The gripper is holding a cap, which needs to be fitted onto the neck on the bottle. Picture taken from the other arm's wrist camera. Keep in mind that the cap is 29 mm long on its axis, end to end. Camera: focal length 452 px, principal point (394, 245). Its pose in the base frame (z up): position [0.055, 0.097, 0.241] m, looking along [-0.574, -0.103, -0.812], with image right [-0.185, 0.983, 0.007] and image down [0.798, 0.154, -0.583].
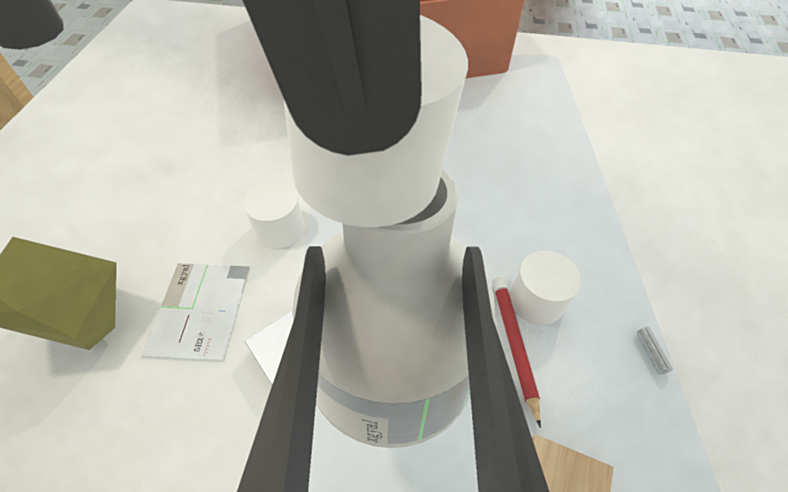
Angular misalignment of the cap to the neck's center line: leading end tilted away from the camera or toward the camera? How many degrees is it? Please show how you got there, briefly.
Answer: Leading end at (366, 171)
10 mm back along its center line: (369, 136)
If it were straight, that would be at (365, 133)
The difference has a component of 2.6 px toward the camera
At about 2.79 px/mm, that's 2.6 / 2.79 = 0.9 mm
Its rear end leans asin(0.9 / 10) = 5° that way, so its leading end points away from the camera
So: 5° away
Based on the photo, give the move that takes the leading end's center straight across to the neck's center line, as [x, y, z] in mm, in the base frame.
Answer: [-0.7, 7.5, -0.1]
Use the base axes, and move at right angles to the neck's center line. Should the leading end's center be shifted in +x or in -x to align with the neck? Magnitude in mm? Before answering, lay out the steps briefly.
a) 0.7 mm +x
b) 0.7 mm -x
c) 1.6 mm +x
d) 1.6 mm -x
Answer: Move right ≈ 7.5 mm, along [-0.19, 0.98, -0.02]
Move away from the camera ≈ -0.7 mm, along [-0.98, -0.19, -0.11]
x: 7.5 × -0.19 + -0.7 × -0.98 = -0.7 mm
So: b
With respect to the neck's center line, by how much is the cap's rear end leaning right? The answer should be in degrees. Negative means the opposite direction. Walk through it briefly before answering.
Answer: Leading end at (366, 171)
10 mm back along its center line: (369, 136)
If it were straight, that would be at (365, 133)
The difference has a component of 3.5 px right
At about 4.8 px/mm, that's 3.5 / 4.8 = 0.7 mm
Its rear end leans asin(0.7 / 10) = 4° that way, so its leading end points left
So: 4
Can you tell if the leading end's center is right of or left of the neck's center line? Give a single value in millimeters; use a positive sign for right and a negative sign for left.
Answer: -7.5
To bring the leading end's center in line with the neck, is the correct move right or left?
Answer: right
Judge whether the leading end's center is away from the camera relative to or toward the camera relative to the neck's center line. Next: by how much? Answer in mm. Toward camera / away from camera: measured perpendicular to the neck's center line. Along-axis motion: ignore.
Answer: 0.7 mm away
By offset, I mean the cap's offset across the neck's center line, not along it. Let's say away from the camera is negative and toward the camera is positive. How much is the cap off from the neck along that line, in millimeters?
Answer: -0.7 mm
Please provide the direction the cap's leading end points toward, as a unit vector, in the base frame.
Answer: [0.03, -0.09, -1.00]
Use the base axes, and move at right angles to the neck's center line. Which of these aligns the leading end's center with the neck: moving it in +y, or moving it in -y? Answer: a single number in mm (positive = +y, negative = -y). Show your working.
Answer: Move right ≈ 7.5 mm, along [-0.19, 0.98, -0.02]
Move away from the camera ≈ -0.7 mm, along [-0.98, -0.19, -0.11]
y: 7.5 × 0.98 + -0.7 × -0.19 = 7.5 mm
So: 7.5
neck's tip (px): (399, 189)
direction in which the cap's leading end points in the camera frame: [-0.10, 0.59, 0.80]
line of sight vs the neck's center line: 49°
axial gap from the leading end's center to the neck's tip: 4.7 mm
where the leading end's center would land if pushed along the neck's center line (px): (367, 187)
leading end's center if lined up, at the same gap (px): (399, 173)
